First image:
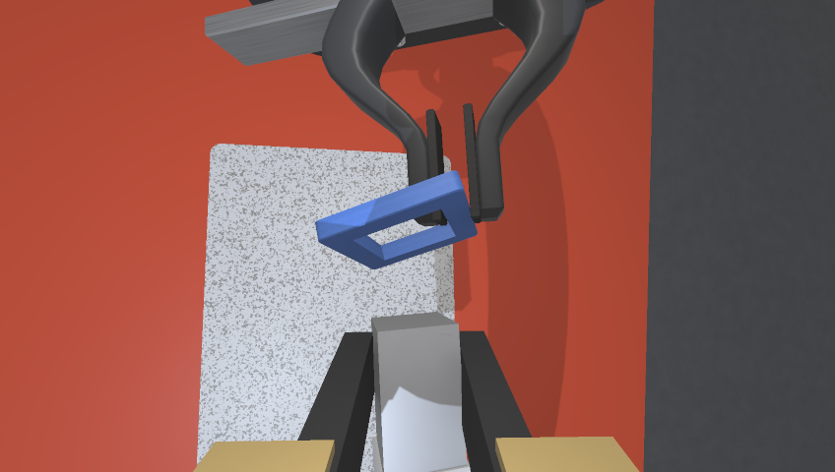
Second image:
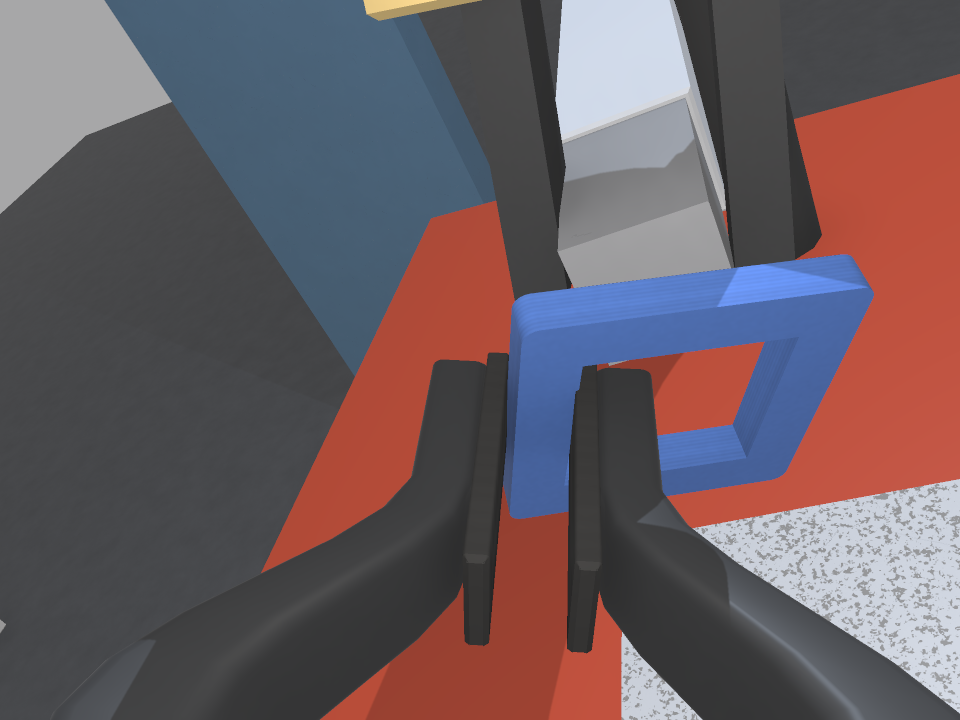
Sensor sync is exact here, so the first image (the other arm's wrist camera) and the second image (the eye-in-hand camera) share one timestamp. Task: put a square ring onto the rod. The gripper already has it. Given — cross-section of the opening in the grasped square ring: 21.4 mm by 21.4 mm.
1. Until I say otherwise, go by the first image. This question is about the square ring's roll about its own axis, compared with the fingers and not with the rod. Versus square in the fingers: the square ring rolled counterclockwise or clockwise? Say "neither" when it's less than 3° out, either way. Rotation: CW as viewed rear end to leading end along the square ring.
neither
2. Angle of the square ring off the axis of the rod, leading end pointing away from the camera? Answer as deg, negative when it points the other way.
-17.5
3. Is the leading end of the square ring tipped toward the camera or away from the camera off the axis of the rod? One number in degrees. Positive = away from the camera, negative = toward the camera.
-17.5
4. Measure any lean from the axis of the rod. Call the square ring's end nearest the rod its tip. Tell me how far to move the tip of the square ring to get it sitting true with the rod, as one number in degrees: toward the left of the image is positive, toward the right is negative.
11.4°
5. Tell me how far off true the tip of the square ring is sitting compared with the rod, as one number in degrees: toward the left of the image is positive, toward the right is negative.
-11.4°
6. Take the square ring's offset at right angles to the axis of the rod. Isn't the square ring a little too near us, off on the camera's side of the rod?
Yes
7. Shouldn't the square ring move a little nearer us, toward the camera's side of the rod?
No
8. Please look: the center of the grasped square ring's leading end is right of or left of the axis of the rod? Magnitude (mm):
right, 0.6 mm
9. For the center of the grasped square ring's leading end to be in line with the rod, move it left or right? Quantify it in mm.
left, 0.6 mm
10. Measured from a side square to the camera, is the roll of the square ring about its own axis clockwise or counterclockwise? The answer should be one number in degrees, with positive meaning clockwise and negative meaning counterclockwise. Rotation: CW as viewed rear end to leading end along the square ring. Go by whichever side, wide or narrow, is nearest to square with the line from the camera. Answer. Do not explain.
+11.1
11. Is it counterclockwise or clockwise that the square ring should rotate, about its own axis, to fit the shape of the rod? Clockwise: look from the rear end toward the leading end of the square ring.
counterclockwise
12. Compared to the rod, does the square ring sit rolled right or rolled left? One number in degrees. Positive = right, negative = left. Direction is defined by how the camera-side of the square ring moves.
-24.3
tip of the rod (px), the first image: x=411, y=320
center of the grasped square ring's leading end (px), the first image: x=409, y=238
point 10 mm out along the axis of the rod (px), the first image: x=409, y=281
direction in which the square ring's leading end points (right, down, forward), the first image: [0.26, 0.90, -0.34]
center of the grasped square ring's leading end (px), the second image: x=659, y=381
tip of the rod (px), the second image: x=655, y=289
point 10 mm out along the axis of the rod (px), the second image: x=660, y=335
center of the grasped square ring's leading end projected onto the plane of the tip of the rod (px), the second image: x=648, y=277
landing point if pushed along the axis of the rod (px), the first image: x=413, y=321
